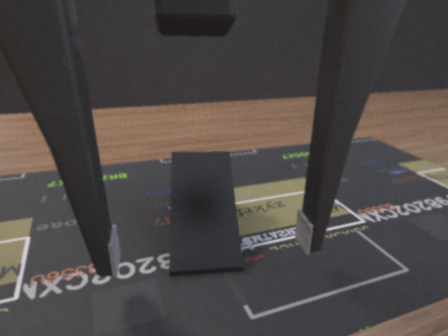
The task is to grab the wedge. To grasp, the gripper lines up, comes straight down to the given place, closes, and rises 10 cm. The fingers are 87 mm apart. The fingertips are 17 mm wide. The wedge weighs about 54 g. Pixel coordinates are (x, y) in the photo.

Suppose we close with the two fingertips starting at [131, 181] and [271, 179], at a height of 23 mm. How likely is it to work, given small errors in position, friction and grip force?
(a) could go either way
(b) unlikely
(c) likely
c
